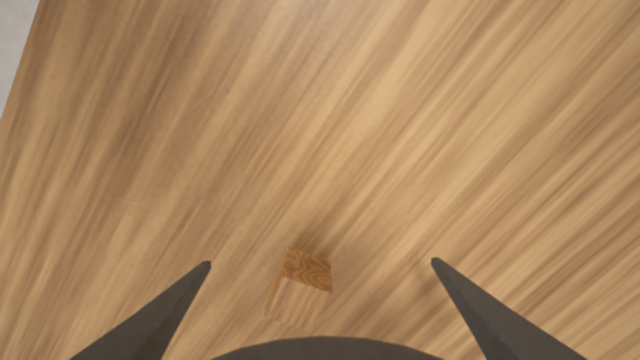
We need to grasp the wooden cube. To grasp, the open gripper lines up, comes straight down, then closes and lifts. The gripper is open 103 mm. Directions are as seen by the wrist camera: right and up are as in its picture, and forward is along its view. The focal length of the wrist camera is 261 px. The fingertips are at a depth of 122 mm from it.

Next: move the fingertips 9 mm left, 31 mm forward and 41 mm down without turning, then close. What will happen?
A finger catches its edge, and pushes it aside.

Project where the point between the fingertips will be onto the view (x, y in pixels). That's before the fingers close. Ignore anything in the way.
(306, 315)
